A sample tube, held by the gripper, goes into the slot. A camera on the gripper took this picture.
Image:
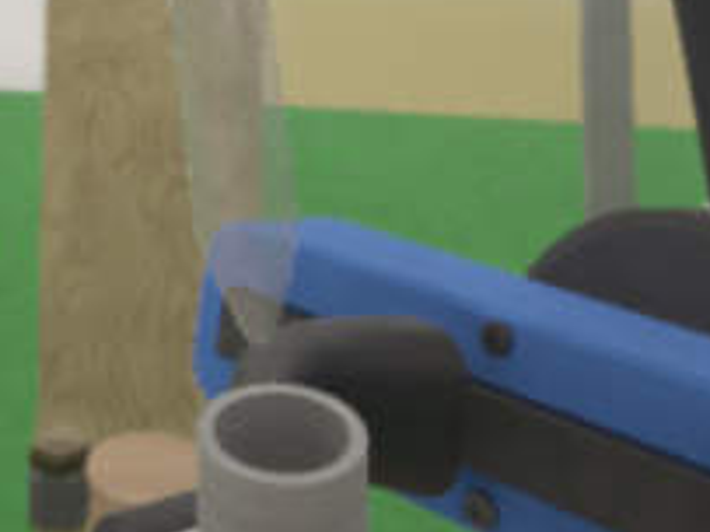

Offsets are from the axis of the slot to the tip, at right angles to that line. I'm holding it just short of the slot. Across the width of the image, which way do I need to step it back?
To the right.
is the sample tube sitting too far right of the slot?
no
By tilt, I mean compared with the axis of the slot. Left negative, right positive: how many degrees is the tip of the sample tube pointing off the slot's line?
7°
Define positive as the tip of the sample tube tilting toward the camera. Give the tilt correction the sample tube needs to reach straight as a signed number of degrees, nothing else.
-9
